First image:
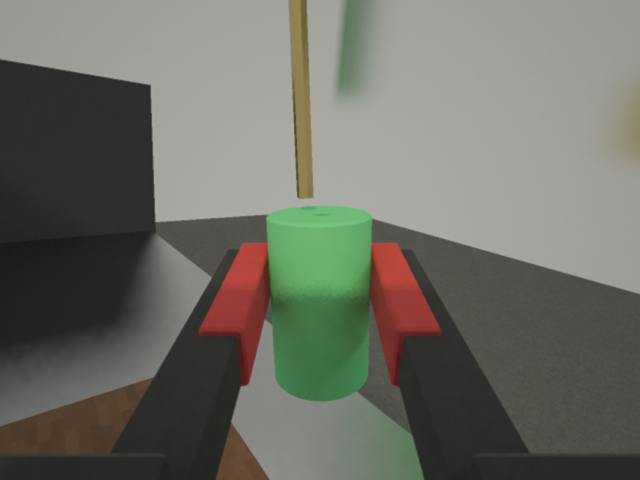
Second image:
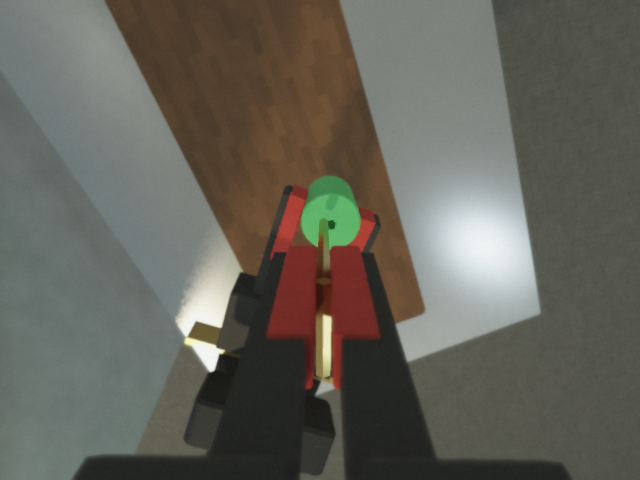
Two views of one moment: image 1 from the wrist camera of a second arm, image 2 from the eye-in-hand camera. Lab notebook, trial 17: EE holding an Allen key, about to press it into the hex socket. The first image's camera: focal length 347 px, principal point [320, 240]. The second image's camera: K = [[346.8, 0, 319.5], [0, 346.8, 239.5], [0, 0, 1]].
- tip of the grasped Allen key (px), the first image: [305, 198]
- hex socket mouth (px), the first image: [321, 214]
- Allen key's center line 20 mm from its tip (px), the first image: [302, 118]
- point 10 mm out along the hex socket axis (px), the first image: [320, 175]
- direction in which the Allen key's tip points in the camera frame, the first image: [0.03, 0.98, 0.20]
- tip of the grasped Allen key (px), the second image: [323, 222]
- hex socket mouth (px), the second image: [331, 224]
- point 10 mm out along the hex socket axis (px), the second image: [331, 231]
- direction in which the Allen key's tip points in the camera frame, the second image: [0.01, -0.29, 0.96]
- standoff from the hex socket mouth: 4.1 mm
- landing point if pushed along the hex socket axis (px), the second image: [323, 219]
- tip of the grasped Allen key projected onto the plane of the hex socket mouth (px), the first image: [305, 213]

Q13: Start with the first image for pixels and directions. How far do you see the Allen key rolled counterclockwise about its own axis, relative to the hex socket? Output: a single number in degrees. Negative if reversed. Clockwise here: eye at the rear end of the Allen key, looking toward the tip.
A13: 14

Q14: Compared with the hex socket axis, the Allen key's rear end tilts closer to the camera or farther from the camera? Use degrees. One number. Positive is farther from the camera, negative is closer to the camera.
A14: 3

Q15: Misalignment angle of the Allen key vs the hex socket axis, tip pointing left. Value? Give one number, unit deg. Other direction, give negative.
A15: -1

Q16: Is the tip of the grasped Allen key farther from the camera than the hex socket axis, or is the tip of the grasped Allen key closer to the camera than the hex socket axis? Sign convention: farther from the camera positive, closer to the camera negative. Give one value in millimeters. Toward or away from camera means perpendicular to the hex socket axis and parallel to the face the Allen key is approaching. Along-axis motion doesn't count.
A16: 1.2

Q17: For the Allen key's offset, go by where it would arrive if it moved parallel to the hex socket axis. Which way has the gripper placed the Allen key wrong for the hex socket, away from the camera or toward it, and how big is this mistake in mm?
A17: Away from the camera, 1.2 mm.

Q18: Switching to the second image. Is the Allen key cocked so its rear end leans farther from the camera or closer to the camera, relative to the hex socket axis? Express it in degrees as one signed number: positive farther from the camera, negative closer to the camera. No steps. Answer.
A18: -3

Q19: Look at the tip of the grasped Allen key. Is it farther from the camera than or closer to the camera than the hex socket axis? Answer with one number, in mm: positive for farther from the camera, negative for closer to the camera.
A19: -2.6

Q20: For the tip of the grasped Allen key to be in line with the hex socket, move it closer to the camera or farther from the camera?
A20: farther
